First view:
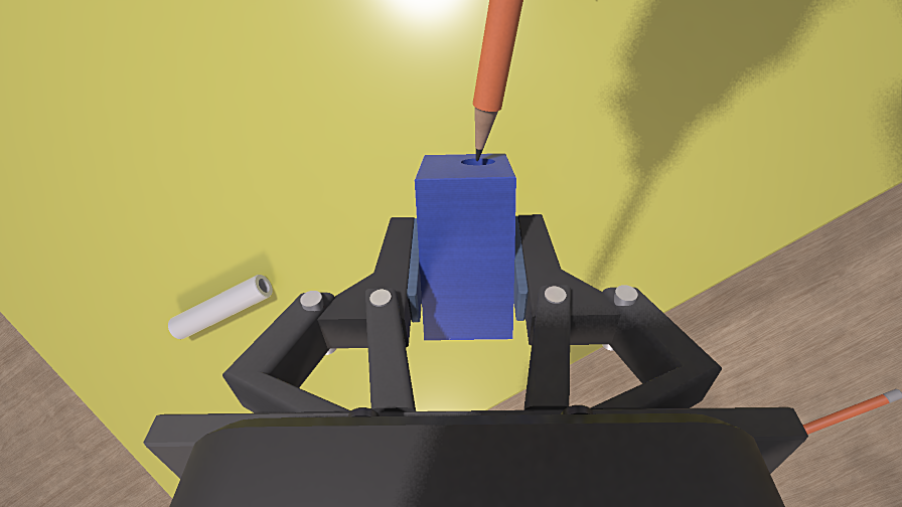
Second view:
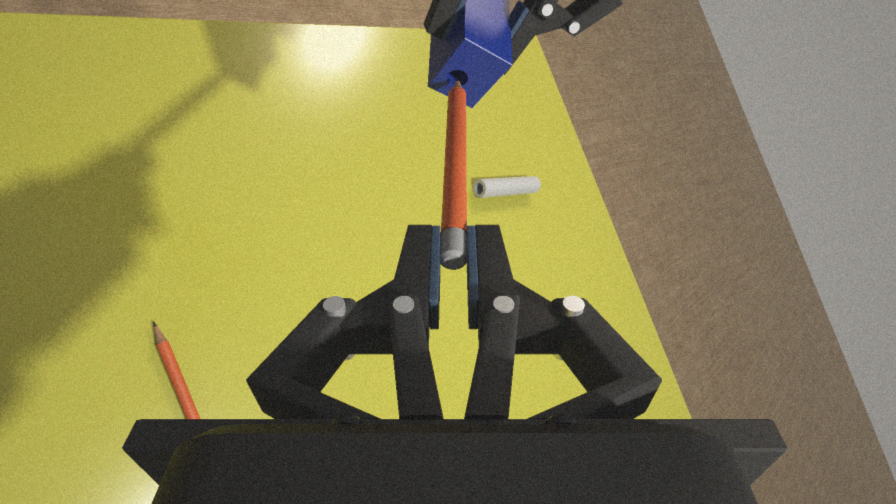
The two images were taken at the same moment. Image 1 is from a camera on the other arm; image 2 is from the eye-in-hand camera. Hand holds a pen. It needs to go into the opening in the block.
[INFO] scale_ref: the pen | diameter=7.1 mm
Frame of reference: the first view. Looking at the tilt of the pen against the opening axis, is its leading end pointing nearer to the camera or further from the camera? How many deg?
Further, 16°
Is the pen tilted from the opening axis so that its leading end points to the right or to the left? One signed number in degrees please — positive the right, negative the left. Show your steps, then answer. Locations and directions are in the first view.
Leading end at (477, 160)
30 mm back along its center line: (499, 38)
If it were straight, that would be at (475, 33)
The difference has a component of 22.7 px to the right
At about 4.39 px/mm, that's 22.7 / 4.39 = 5.2 mm
Its back end leans asin(5.2 / 30) = 10° that way, so its leading end points to the left
Final answer: -10
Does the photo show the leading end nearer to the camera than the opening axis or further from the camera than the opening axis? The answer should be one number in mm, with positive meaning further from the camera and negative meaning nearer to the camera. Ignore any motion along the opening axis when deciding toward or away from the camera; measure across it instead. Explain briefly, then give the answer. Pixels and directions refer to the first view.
The first view: leading end at (477, 160), opening at (478, 161)
The second view: leading end at (457, 79), opening at (457, 78)
Let g be the gap along the axis, d the offset away from the first view's camera, and s the offset to the right in the first view
s ≈ -0.2 mm
In the first view it looks 0.3 mm out along the axis: 0.98 g + 0.2 d = 0.3
In the second view it looks 0.0 mm across the axis (right is positive): -0.55 d - 0.84 s = 0.0
Solving: g = 0.2 mm, d = 0.3 mm
Final answer: 0.3
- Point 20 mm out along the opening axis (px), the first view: (477, 79)
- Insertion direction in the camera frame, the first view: [0.03, 0.93, 0.38]
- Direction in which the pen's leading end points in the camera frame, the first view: [-0.14, 0.78, 0.61]
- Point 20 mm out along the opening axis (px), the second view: (456, 114)
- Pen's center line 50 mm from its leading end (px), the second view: (455, 143)
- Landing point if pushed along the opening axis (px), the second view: (457, 79)
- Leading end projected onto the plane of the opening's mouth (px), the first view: (477, 161)
